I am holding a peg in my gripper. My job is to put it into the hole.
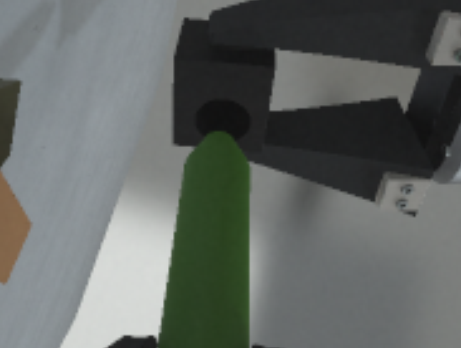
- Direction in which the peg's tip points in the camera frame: [0.03, -0.58, 0.81]
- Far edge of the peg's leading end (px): (218, 152)
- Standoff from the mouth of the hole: 22 mm
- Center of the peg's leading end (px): (219, 142)
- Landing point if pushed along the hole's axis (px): (223, 98)
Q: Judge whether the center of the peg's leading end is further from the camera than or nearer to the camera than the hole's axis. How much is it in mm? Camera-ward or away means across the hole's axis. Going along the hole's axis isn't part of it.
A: Nearer, 10 mm
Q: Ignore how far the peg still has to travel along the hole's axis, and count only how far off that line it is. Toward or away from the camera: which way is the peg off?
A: Toward the camera
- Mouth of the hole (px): (222, 121)
